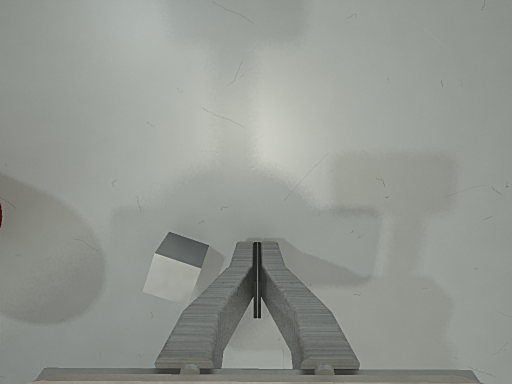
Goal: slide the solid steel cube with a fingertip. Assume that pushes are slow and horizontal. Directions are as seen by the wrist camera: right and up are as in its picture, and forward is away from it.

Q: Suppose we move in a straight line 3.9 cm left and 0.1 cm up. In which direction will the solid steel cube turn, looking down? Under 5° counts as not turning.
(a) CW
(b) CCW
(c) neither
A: b

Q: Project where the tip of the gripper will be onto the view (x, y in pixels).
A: (176, 255)

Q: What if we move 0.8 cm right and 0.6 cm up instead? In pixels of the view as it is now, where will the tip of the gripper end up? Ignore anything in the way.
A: (273, 245)
